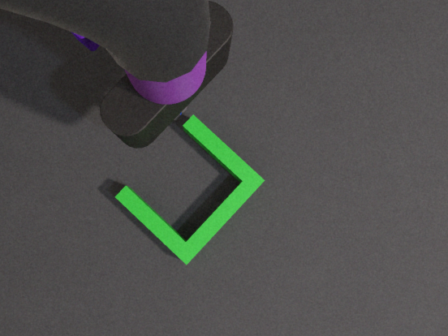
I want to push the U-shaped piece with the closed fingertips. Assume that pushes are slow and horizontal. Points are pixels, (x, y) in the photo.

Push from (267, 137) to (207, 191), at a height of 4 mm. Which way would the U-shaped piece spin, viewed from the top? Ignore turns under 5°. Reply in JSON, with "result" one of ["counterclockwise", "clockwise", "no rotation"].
{"result": "no rotation"}
